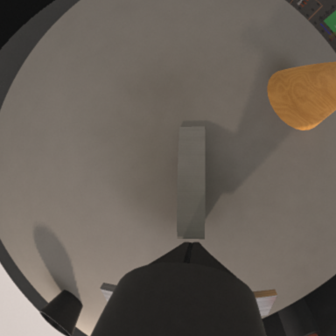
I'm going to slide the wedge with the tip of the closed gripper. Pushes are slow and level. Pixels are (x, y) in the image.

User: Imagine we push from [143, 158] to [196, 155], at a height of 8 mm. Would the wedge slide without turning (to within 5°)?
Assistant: No

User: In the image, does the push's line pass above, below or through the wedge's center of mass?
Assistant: Above it

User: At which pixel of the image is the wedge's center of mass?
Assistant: [192, 192]
